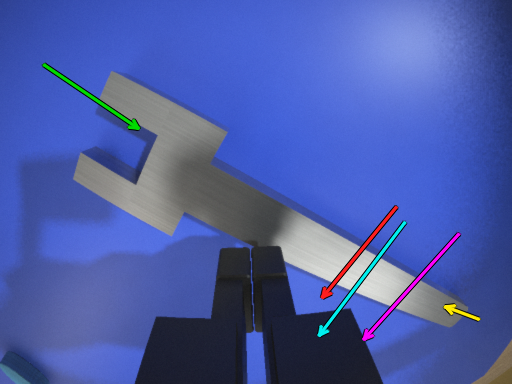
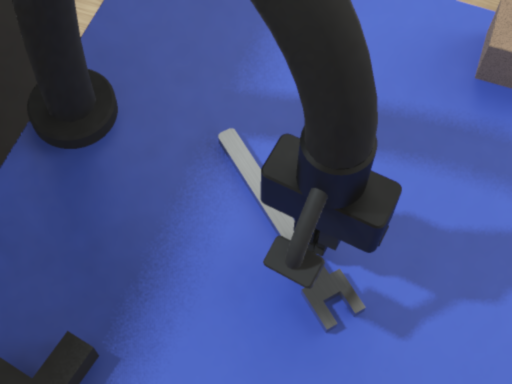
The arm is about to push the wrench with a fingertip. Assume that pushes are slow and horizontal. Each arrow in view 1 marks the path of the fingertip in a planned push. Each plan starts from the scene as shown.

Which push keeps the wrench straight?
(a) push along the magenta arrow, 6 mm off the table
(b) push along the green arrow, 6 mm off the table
(b)

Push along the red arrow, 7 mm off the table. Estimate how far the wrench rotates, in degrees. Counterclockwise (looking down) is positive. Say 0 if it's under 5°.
-23

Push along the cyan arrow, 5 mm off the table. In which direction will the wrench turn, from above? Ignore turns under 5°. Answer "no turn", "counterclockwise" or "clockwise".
clockwise
